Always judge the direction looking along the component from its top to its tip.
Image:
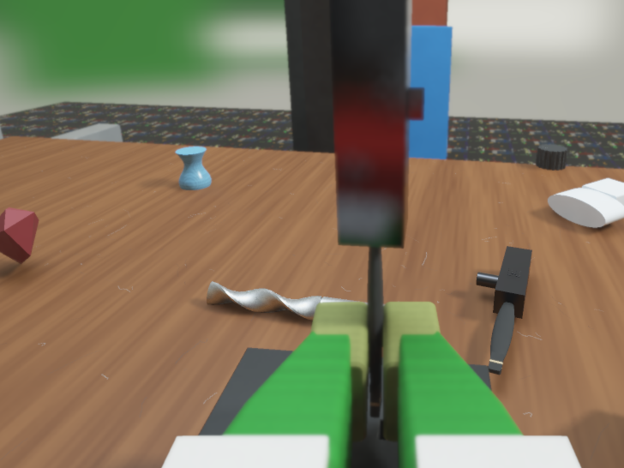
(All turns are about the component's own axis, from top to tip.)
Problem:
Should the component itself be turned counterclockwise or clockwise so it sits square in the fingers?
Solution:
Counterclockwise
